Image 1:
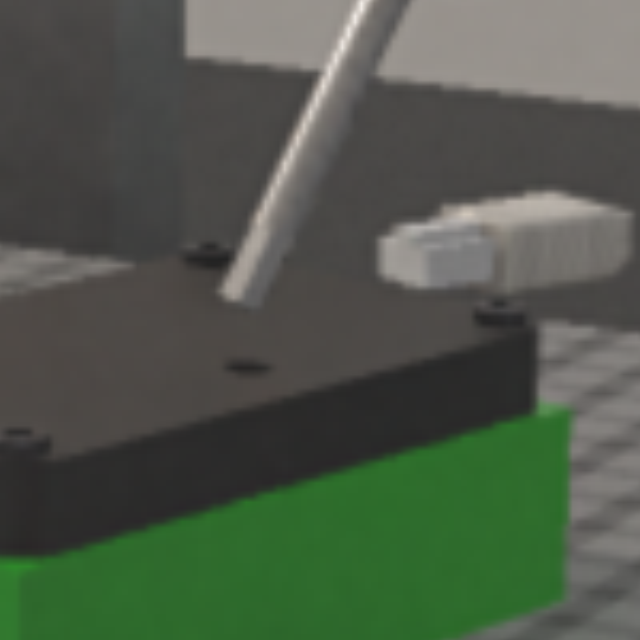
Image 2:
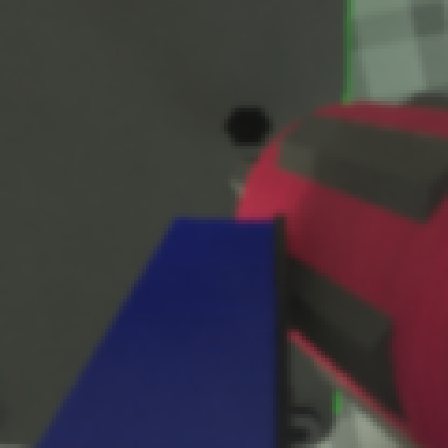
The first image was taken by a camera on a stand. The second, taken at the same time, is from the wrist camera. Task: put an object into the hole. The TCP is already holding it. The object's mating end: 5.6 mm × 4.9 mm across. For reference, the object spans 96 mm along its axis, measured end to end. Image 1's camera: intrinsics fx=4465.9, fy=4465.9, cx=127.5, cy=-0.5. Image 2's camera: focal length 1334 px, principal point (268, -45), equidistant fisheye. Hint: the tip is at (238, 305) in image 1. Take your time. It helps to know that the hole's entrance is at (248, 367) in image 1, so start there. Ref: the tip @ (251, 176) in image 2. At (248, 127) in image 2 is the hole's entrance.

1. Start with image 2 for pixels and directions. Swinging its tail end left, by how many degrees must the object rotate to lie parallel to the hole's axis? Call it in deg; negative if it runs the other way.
12
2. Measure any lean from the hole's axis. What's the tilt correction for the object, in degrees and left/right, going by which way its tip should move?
12° right
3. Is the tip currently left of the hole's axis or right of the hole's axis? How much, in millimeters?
right, 0.5 mm
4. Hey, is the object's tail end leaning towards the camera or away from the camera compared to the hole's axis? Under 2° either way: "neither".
towards
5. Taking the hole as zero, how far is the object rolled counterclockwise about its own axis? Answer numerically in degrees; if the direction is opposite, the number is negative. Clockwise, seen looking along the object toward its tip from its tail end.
0
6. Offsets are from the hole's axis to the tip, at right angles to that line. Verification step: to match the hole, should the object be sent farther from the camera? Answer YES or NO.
NO
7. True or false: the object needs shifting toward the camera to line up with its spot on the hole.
True
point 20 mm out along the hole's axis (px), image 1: (253, 202)
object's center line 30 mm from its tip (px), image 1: (348, 75)
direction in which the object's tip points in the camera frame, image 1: [-0.43, 0.90, 0.00]
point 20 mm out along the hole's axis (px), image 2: (246, 206)
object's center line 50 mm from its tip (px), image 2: (370, 232)
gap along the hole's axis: 8.0 mm
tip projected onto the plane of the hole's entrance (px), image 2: (252, 146)
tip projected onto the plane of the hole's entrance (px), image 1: (237, 372)
